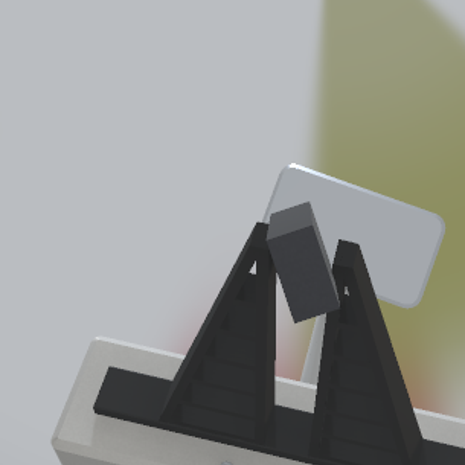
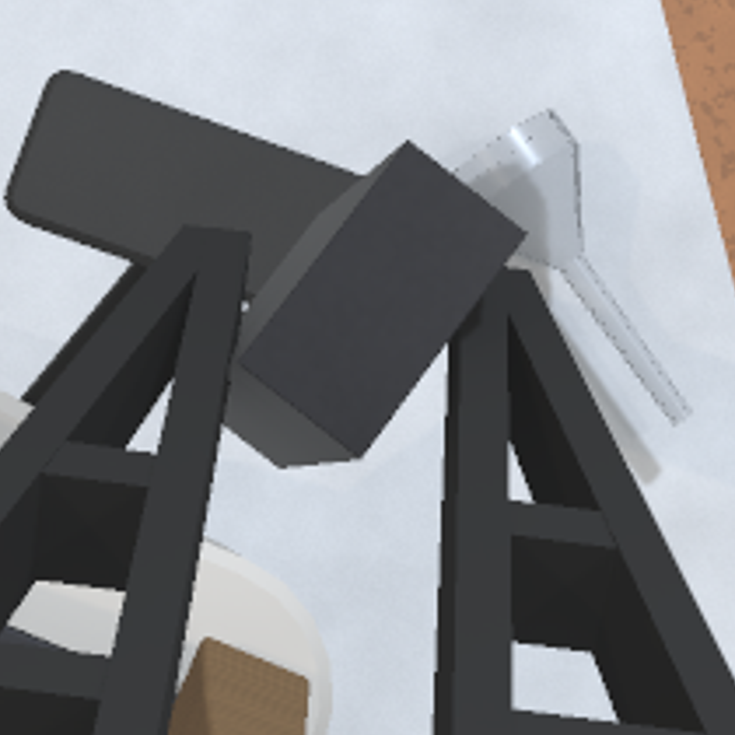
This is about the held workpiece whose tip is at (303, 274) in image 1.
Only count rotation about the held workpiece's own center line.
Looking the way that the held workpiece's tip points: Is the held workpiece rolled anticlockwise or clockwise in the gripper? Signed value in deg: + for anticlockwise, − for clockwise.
-29.7
